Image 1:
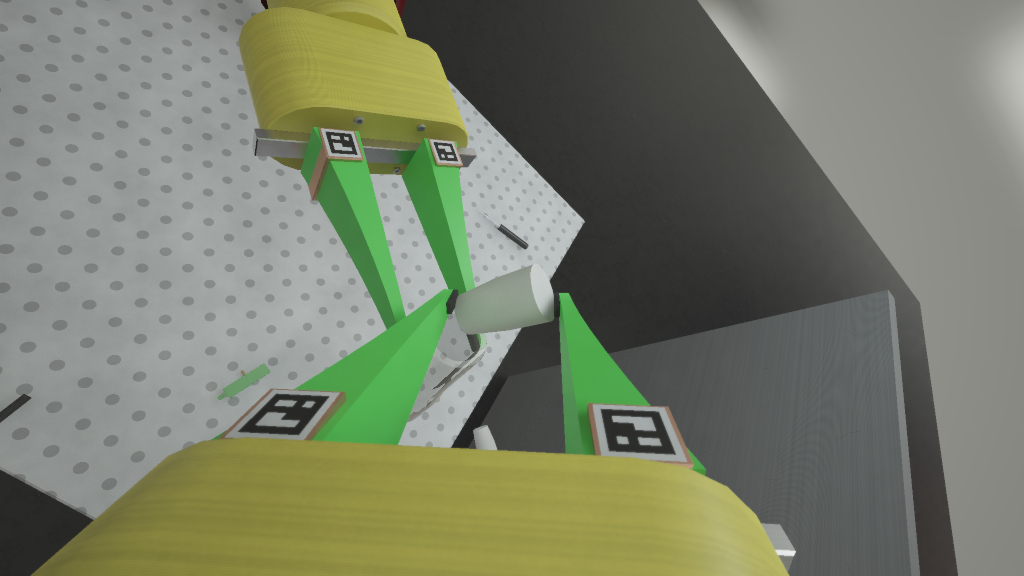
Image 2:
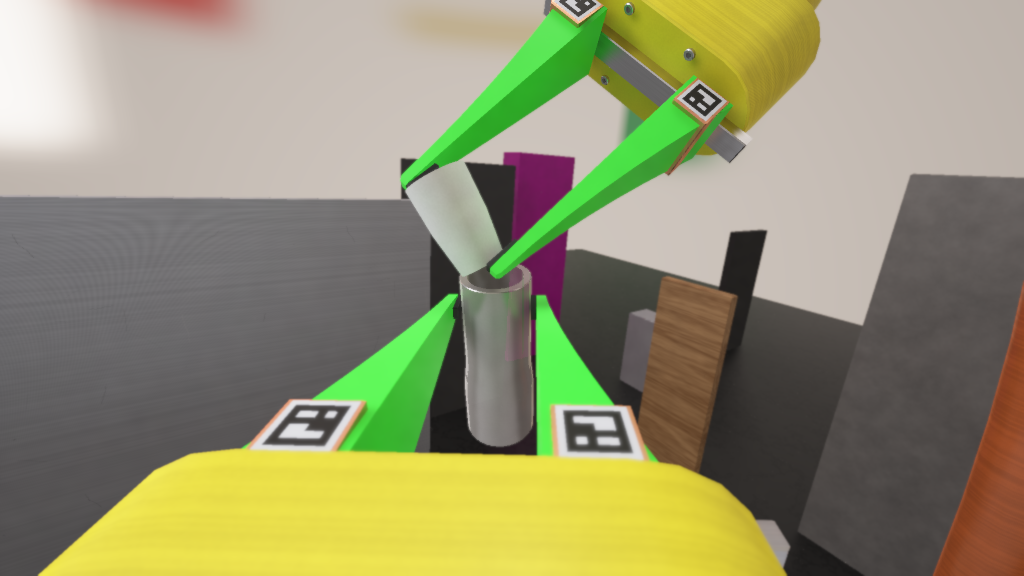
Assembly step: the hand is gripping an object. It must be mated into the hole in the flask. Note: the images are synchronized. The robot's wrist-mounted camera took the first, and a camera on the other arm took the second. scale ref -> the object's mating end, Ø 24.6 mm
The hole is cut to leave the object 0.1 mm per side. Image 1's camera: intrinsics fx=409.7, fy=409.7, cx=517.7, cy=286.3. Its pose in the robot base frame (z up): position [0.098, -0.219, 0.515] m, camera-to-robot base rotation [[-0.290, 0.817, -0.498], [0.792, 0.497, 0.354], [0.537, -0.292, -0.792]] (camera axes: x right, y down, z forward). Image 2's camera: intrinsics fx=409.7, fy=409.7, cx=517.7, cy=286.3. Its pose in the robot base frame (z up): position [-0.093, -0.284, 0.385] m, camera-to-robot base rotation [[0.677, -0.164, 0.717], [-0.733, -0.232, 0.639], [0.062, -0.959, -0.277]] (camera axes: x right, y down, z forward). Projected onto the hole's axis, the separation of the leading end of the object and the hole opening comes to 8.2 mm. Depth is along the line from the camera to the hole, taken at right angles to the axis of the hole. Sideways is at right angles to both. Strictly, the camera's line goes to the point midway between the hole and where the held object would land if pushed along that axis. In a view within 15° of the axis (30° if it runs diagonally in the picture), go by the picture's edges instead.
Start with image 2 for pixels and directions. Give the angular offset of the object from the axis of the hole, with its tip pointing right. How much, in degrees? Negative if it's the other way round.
26
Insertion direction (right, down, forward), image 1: [-0.50, 0.50, 0.70]
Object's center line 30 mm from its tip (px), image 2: (447, 199)
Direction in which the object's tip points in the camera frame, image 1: [-0.89, 0.27, 0.37]
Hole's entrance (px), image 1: (457, 336)
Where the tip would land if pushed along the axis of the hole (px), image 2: (484, 282)
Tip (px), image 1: (466, 314)
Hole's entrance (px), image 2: (495, 275)
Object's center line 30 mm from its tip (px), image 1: (523, 298)
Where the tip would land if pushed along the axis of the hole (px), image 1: (459, 322)
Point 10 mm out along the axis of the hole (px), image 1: (466, 327)
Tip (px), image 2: (483, 265)
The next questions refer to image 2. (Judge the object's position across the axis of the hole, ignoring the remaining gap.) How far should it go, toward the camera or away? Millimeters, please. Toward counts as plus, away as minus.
-6 mm
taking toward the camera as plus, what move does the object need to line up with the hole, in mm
-6 mm
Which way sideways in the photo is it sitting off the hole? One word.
left
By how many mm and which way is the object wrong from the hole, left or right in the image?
5 mm left
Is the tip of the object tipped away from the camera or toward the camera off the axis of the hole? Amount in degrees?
Toward, 20 deg
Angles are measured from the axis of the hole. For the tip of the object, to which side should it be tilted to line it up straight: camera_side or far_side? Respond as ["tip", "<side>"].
["tip", "far_side"]
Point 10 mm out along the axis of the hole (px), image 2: (494, 254)
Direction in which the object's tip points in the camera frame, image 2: [0.47, 0.87, 0.16]
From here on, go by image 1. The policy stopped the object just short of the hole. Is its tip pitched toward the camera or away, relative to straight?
Its tip is pitched toward the camera.
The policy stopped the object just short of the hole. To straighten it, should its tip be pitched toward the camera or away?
Its tip should be pitched away from the camera.
